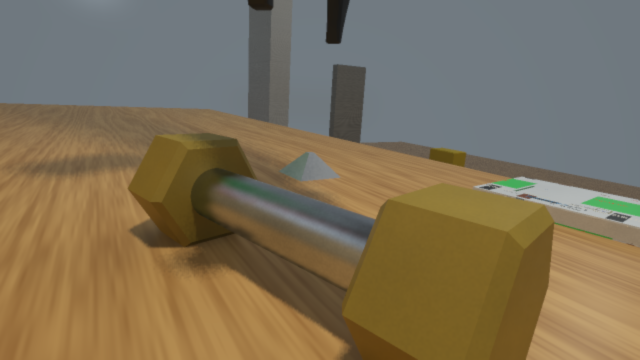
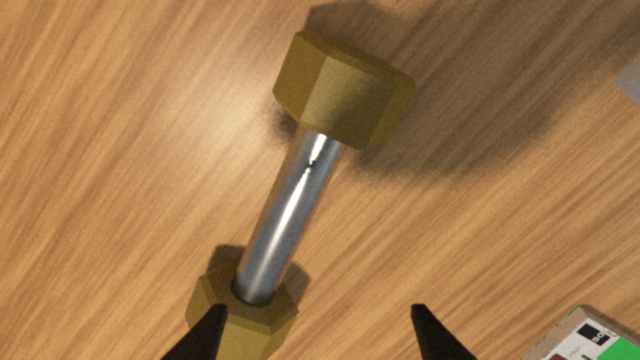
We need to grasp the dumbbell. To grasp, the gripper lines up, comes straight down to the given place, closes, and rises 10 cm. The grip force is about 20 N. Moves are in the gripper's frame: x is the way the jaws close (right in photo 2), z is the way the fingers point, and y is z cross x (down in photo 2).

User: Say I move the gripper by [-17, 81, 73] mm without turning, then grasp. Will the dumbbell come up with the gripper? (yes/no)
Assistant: no

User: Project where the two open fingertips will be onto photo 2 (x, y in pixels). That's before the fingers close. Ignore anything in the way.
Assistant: [233, 337] and [343, 337]
